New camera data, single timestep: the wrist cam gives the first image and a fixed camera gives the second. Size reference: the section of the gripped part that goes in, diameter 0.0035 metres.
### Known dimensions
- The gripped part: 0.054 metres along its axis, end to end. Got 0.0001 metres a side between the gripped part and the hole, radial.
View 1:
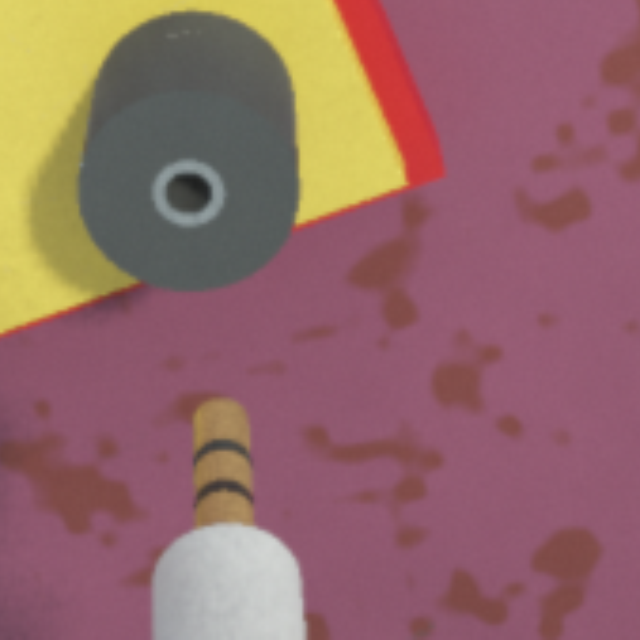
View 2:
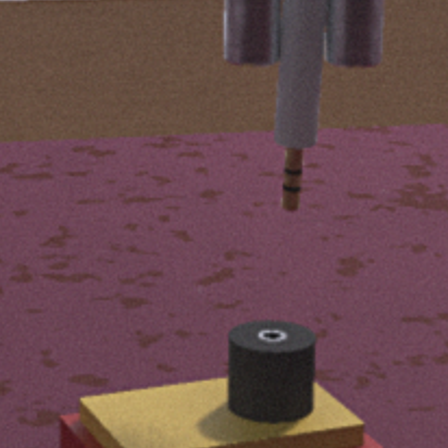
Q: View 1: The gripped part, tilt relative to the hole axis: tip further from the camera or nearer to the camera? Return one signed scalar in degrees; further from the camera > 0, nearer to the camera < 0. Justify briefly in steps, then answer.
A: Tip at (220, 416)
10 mm back along its center line: (224, 531)
If it were straight, that would be at (218, 523)
The difference has a component of 8.5 px further from the camera
At about 14.66 px/mm, that's 8.5 / 14.66 = 0.6 mm
Its rear end leans asin(0.6 / 10) = 3° that way, so its tip points nearer to the camera
Answer: -3
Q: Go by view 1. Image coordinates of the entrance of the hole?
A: (188, 192)
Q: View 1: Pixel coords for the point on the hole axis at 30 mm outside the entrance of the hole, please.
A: (174, 439)
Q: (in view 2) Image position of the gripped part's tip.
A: (290, 209)
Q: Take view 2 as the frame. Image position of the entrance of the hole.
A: (272, 335)
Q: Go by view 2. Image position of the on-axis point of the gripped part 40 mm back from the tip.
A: (304, 10)
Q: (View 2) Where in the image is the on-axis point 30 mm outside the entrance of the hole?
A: (276, 190)
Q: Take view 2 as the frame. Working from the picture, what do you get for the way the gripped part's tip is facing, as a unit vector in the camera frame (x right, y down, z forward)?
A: [-0.04, 0.95, 0.31]
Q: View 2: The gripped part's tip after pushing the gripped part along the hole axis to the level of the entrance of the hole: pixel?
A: (286, 337)
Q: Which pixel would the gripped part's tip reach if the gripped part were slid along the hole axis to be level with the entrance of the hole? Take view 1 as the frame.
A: (225, 202)
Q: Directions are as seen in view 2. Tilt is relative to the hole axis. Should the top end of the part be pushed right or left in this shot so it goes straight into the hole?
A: Left.
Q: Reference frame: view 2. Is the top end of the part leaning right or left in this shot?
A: Right.
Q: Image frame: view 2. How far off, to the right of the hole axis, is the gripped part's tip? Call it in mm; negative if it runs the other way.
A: +2.8
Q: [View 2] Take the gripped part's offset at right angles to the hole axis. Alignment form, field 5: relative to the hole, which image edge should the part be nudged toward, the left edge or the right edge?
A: Left edge
